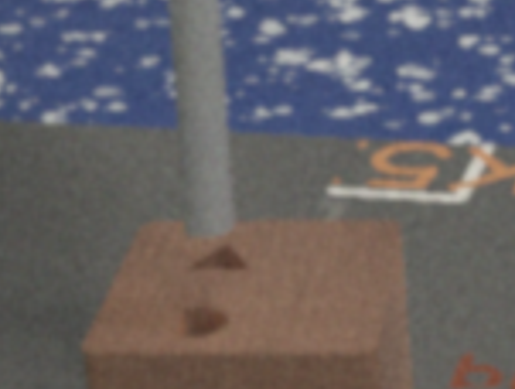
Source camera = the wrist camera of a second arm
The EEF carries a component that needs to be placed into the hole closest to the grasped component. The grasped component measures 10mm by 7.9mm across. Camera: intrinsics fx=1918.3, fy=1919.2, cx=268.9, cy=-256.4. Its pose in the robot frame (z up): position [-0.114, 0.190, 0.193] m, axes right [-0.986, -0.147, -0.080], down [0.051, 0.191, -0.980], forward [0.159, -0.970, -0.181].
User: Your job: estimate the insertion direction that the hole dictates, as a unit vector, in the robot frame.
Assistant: [0.00, 0.00, -1.00]

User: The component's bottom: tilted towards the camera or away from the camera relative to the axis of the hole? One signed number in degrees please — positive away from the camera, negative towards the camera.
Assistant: -6

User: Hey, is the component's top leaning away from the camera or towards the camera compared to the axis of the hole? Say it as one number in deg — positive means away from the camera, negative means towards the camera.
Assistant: 6

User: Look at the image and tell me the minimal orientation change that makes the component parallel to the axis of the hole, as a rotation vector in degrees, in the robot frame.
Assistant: [-6, 0, 0]

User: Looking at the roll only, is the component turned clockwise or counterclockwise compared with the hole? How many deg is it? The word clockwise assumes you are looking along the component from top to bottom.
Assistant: Hard to tell from this view: probably between 9° clockwise and 19° counterclockwise. I'd look again from closer, or from another side.

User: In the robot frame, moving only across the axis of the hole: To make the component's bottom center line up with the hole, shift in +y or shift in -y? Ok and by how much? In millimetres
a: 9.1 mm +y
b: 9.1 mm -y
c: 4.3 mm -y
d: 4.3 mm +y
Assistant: d

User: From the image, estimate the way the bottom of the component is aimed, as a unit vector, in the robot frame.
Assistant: [0.00, 0.11, -0.99]

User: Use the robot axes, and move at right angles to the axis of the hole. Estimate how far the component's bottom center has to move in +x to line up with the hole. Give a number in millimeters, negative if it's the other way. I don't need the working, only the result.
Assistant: 2.1

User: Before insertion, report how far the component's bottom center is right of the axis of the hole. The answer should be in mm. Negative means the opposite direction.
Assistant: 3.0

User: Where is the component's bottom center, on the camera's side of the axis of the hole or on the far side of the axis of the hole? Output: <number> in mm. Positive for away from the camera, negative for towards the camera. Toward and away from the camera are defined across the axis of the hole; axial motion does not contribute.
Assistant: 3.7

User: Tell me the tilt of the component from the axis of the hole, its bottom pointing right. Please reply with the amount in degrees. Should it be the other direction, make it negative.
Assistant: -1

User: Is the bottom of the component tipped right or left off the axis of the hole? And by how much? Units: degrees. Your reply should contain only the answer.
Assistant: 1° left

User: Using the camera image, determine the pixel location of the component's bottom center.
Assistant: [205, 227]

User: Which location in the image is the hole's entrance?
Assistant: [197, 322]

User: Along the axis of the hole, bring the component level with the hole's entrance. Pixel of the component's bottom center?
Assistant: [213, 310]

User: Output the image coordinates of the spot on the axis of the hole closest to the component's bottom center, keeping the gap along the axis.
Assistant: [189, 238]
